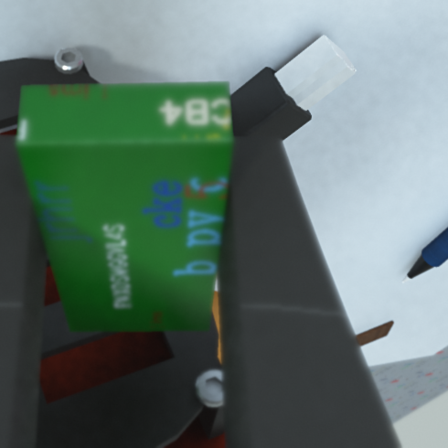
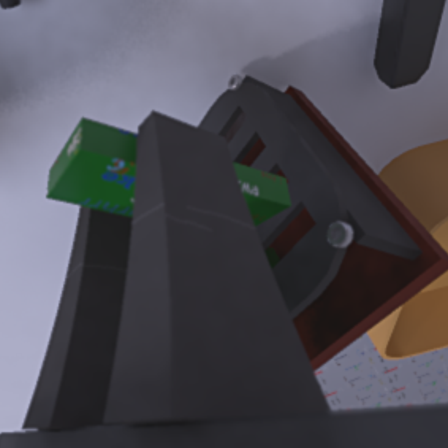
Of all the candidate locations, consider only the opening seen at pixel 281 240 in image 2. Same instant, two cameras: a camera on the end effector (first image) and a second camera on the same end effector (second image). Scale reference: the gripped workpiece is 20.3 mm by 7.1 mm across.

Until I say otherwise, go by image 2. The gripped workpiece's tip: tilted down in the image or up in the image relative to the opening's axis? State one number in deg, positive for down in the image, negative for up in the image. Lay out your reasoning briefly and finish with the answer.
Tip at (259, 210)
30 mm back along its center line: (148, 182)
If it were straight, that would be at (151, 177)
The difference has a component of 5.4 px down in the image
At about 4.73 px/mm, that's 5.4 / 4.73 = 1.1 mm
Its back end leans asin(1.1 / 30) = 2° that way, so its tip points up in the image
Answer: -2
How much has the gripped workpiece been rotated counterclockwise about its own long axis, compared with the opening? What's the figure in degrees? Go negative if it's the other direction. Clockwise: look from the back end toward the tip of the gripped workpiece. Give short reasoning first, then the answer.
Across its tip, its midline runs from (257, 197) to (261, 224)
Matched to the opening, that would run from (253, 200) to (264, 221)
So it's rolled about 21° clockwise
Answer: -21
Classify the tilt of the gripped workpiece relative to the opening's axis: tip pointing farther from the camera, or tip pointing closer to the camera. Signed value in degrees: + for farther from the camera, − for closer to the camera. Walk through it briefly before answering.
If it were straight, the gripped workpiece would be seen about 50° from end-on
It's seen about 51° from end-on
Its back end leans 51 - 50 = 1° farther from the camera, so its tip points closer to the camera
Answer: -1
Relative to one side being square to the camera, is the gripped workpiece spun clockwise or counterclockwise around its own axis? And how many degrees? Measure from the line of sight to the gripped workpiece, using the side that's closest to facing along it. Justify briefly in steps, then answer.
Across its tip, its midline runs from (257, 197) to (261, 224)
Square to the camera, that would run from (262, 196) to (255, 224)
So it's rolled about 33° counterclockwise
Answer: counterclockwise, 33°
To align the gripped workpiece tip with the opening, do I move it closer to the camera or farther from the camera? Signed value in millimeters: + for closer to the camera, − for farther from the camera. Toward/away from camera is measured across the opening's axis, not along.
-3.1
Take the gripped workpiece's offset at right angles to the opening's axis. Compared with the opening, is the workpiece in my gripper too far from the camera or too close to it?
It's too close to the camera.
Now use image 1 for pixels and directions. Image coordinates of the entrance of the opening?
(103, 357)
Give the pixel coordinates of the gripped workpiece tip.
(139, 309)
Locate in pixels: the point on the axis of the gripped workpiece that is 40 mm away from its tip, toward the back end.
(128, 162)
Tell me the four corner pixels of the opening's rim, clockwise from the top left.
(31, 356), (156, 313), (175, 357), (46, 404)
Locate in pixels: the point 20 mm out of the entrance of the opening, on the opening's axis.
(99, 306)
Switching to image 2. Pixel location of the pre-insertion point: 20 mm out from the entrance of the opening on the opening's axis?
(219, 223)
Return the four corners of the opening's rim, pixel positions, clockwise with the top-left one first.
(301, 200), (316, 223), (262, 278), (251, 254)
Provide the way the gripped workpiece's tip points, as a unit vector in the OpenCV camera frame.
[0.89, 0.23, 0.40]
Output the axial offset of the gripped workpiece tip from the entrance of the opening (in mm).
12.2 mm
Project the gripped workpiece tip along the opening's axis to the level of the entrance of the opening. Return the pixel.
(295, 221)
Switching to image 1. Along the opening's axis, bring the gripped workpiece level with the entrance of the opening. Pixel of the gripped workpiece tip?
(138, 339)
